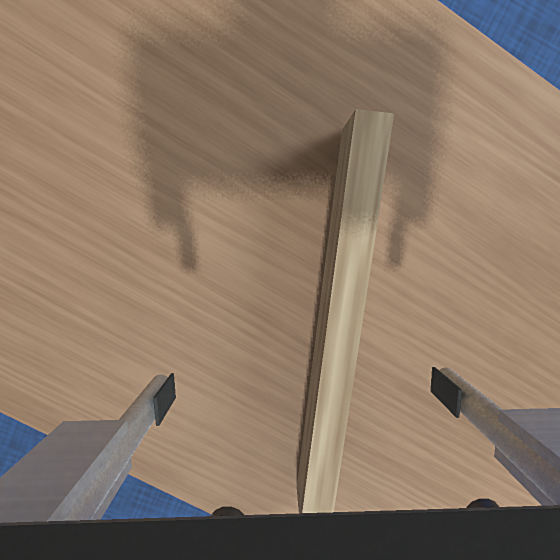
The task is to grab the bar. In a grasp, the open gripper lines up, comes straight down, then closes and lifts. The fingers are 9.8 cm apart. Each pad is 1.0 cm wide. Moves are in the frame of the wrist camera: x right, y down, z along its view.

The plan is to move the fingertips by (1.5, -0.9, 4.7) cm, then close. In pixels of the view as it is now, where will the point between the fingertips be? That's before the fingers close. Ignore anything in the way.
(323, 335)

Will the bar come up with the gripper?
Yes.

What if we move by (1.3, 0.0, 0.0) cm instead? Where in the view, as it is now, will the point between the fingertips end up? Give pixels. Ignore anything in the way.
(338, 382)
